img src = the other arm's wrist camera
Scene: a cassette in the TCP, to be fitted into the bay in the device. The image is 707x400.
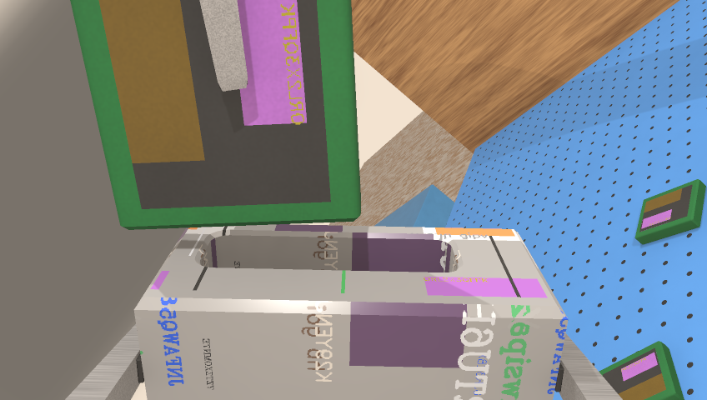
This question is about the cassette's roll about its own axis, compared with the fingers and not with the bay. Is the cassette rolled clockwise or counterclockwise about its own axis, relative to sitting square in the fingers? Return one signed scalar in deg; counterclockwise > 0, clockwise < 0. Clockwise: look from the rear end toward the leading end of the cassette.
-15.0
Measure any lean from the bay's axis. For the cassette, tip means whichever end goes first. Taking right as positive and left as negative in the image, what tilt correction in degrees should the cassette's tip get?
-4.0°
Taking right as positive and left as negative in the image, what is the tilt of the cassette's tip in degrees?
4.0°
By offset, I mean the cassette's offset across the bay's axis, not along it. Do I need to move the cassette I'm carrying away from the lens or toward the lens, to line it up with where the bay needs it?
I need to move it toward the lens.
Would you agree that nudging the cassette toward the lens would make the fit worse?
No
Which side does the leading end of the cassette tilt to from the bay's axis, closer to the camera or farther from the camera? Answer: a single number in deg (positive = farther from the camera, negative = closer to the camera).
-0.9
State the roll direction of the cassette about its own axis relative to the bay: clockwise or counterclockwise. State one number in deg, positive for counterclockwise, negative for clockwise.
-0.7
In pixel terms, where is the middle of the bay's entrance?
[330, 249]
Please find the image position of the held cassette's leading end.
[244, 217]
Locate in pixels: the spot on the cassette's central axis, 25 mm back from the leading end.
[228, 98]
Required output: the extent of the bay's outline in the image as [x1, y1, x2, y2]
[202, 231, 458, 270]
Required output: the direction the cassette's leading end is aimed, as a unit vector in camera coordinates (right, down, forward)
[0.05, 0.92, 0.38]
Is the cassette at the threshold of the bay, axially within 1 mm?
no
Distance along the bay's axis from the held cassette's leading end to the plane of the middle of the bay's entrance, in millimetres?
6.8 mm
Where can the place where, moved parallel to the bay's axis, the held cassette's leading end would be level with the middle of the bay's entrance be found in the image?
[246, 246]
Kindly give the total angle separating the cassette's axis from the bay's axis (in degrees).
4.1 deg
